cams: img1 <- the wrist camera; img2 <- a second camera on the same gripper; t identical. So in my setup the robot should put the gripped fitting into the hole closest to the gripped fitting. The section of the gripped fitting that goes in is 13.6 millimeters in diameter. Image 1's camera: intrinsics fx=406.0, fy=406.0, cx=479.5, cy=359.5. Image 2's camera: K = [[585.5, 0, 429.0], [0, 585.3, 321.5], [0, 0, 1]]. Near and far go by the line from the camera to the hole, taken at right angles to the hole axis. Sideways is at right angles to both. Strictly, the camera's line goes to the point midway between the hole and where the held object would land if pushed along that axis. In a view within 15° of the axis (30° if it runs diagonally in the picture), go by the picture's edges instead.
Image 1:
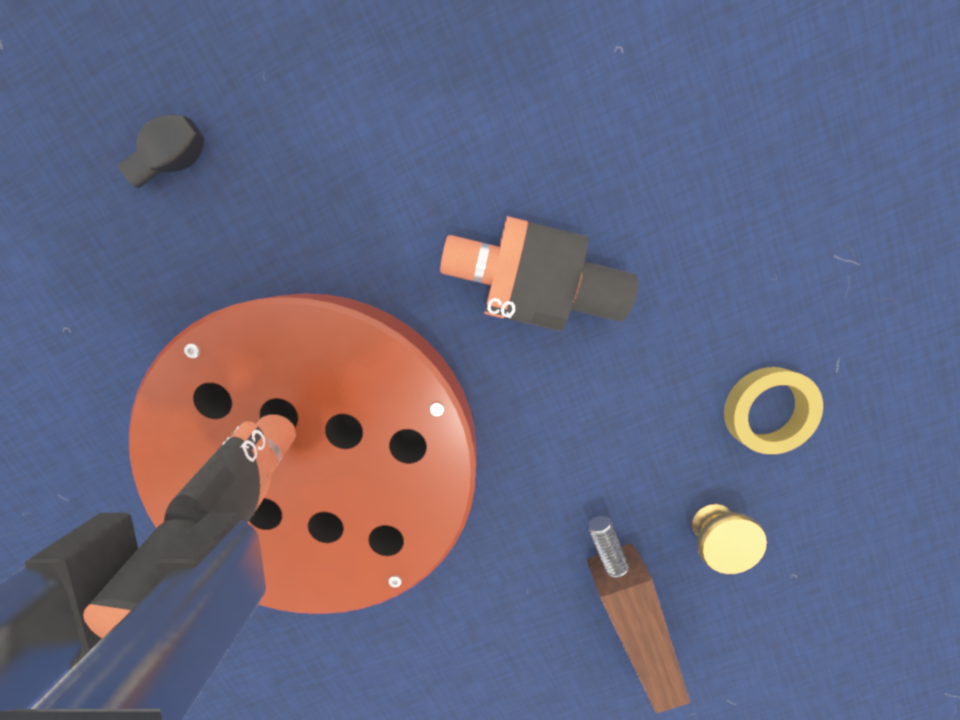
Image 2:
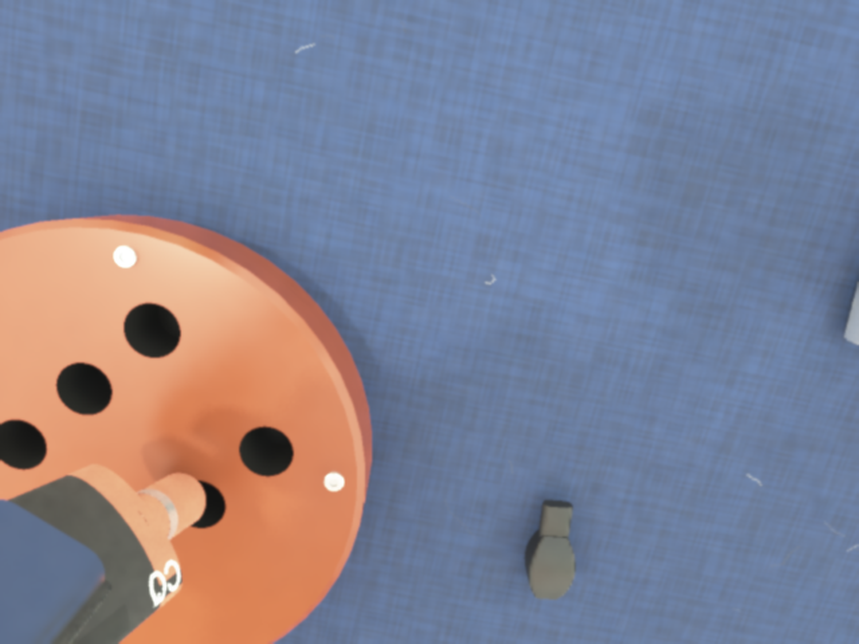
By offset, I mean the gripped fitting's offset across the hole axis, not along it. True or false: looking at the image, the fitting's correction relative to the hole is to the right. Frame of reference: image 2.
True
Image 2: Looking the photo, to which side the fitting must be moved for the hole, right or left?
Right
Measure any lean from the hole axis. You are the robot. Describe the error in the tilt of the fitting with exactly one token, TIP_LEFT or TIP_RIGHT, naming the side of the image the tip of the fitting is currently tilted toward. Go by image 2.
TIP_RIGHT
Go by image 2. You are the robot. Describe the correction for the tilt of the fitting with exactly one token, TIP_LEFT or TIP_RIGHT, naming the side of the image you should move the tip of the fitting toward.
TIP_LEFT
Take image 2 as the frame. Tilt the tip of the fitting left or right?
Left
